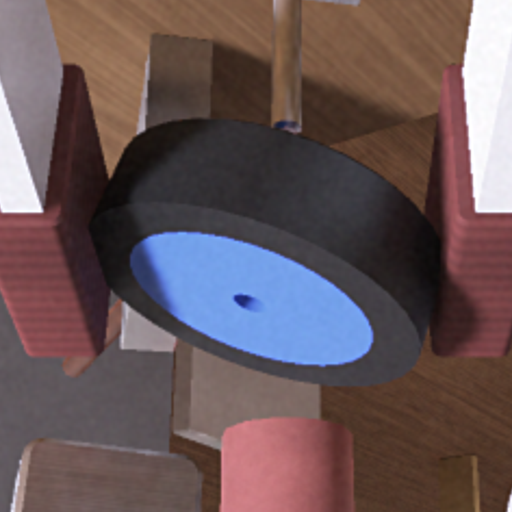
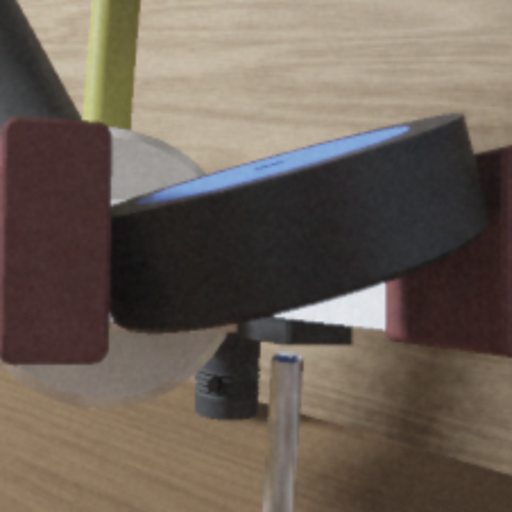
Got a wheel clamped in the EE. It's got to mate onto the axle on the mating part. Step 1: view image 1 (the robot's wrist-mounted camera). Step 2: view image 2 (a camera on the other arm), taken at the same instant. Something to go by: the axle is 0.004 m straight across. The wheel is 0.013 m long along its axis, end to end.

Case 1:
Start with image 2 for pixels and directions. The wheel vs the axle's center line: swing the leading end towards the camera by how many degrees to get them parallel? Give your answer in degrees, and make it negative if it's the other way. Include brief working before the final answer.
If it were straight, the wheel would be seen about 82° from end-on
It's seen about 80° from end-on
Its tail end leans 82 - 80 = 2° towards the camera, so its leading end points away from the camera
Final answer: 2
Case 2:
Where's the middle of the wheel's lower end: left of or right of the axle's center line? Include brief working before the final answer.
Leading end at [299, 270], axle at [287, 353]
Gap along the axis ≈ 11.0 mm
Pushed straight on, it lands at [294, 361]
Its miss has a component of 6.7 px right
Scale that way ≈ 8.22 px/mm
Offset = 6.7 / 8.22 = 0.8 mm
Final answer: Right
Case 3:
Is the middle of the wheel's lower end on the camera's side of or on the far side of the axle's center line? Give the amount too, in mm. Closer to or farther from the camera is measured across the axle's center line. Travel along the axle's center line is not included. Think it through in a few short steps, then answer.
Image 2: leading end at [299, 270], axle at [287, 353]
Image 1: leading end at [282, 220], axle at [286, 132]
Let g be the gap along the axis, d the offset away from image 2's camera, and s the offset to the right in image 2
s ≈ 0.8 mm
In image 2 it looks 9.9 mm out along the axis: 0.98 g + 0.22 d = 9.9
In image 1 it looks 11.6 mm out along the axis: 0.87 g - 0.47 d + 0.15 s = 11.6
Solving: g = 11.0 mm, d = -4.0 mm
Final answer: Camera's side, 4.0 mm
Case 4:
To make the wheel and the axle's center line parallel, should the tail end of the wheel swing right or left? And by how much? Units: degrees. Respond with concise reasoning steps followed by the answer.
Leading end at [299, 270]
10 mm back along its center line: [277, 189]
If it were straight, that would be at [304, 185]
The difference has a component of 27.1 px left
At about 8.55 px/mm, that's 27.1 / 8.55 = 3.2 mm
Its tail end leans asin(3.2 / 10) = 19° that way, so its leading end points right
Final answer: Right, 19°
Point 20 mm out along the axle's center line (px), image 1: [285, 270]
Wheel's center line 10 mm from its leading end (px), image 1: [257, 284]
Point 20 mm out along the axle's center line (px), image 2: [297, 192]
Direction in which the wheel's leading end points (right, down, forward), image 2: [0.27, 0.95, 0.13]
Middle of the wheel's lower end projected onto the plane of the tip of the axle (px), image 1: [283, 146]
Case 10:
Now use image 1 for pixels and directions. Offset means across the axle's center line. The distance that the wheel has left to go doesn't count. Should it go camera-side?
Yes.
